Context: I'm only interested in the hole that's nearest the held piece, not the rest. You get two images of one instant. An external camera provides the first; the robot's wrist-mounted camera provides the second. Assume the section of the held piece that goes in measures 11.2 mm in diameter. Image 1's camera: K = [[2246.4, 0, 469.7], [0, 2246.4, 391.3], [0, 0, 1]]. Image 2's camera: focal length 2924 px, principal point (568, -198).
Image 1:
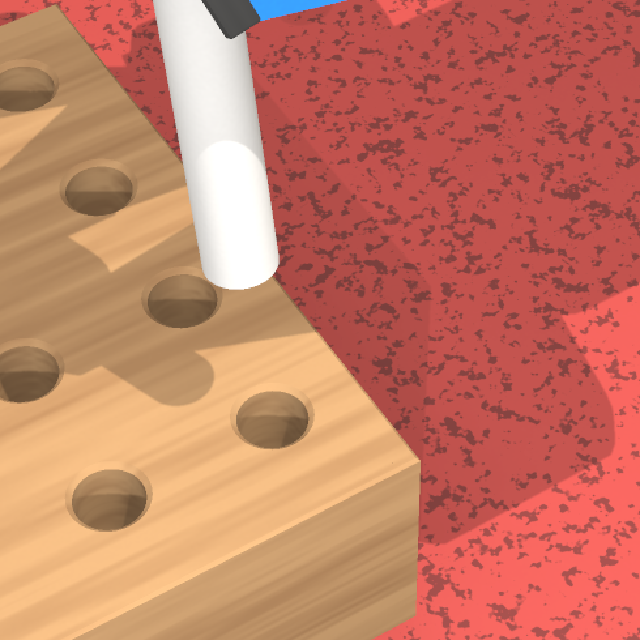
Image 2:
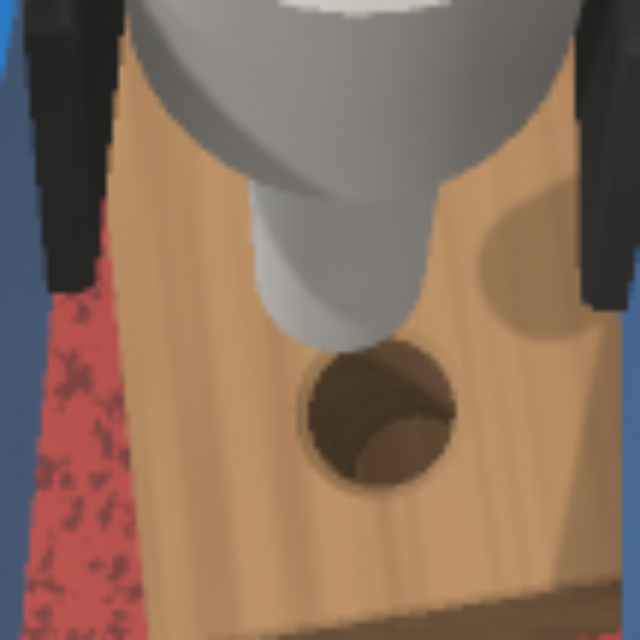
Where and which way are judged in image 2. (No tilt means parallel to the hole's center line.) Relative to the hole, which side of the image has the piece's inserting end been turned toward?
Left
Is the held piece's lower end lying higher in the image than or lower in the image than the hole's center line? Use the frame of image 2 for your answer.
higher
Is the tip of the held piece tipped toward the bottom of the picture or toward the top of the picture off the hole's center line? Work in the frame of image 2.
down
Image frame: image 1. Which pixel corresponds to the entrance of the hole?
(272, 415)
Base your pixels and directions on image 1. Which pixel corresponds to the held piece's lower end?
(241, 265)
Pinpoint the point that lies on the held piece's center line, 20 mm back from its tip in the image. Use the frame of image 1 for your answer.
(224, 162)
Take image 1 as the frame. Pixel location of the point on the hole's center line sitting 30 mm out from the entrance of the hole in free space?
(265, 293)
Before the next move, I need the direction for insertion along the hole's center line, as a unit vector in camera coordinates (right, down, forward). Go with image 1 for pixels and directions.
[-0.04, 0.62, 0.79]
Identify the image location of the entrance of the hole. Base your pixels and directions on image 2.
(380, 410)
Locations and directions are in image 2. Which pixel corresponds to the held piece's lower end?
(340, 269)
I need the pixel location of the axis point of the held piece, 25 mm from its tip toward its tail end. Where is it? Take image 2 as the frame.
(344, 165)
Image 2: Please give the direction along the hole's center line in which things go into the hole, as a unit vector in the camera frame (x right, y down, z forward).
[0.02, 0.35, 0.94]
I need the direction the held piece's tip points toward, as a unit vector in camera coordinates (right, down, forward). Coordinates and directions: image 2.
[-0.08, 0.38, 0.92]
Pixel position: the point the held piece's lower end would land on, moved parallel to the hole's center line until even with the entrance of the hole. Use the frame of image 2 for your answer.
(385, 366)
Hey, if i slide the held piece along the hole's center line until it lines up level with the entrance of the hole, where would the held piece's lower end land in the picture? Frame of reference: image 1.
(251, 421)
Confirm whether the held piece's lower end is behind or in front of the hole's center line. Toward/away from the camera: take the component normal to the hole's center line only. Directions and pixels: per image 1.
in front
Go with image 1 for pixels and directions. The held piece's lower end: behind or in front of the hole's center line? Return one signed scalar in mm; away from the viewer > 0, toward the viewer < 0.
-1
